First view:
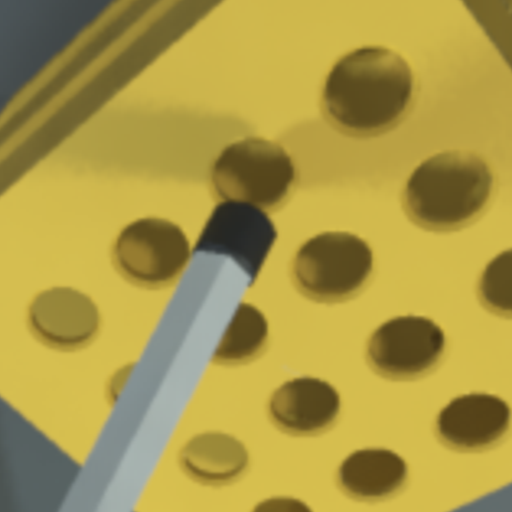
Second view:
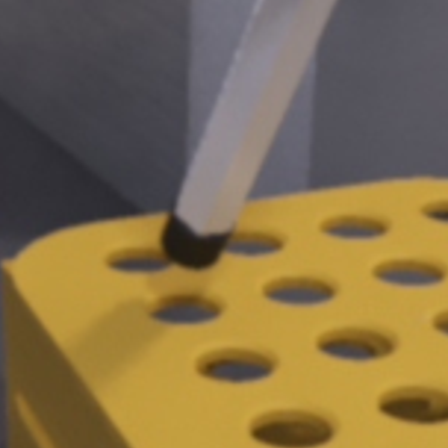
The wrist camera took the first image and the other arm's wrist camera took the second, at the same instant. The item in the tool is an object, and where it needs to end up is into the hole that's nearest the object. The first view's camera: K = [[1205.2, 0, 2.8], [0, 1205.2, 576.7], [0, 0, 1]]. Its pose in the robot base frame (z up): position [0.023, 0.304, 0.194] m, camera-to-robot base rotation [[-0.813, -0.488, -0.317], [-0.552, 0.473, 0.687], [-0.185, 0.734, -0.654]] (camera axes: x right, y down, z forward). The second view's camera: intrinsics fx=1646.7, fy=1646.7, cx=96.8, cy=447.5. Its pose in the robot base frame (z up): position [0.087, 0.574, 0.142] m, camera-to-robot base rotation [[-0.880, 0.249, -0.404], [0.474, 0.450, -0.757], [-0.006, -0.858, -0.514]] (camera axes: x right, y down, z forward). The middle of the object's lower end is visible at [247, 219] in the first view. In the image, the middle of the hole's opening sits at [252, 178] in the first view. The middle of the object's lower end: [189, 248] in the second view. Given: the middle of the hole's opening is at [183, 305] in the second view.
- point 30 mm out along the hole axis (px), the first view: [241, 298]
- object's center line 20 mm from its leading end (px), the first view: [187, 335]
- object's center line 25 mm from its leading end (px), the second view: [236, 139]
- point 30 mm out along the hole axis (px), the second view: [187, 119]
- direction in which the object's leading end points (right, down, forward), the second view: [-0.21, 0.51, 0.84]
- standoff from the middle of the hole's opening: 9.8 mm
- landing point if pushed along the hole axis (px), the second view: [188, 306]
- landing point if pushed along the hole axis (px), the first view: [250, 183]
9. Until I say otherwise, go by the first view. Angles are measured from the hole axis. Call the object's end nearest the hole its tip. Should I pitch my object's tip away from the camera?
Yes.
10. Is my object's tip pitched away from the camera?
No.
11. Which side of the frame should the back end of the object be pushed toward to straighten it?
Right
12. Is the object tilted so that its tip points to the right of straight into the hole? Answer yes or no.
yes
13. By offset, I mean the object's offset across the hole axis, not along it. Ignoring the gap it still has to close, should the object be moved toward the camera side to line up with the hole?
Yes
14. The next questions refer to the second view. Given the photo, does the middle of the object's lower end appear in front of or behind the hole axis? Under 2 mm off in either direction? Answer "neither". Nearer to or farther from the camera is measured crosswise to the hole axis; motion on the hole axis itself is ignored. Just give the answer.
neither
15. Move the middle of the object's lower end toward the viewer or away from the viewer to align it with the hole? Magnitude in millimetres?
away, 0.5 mm
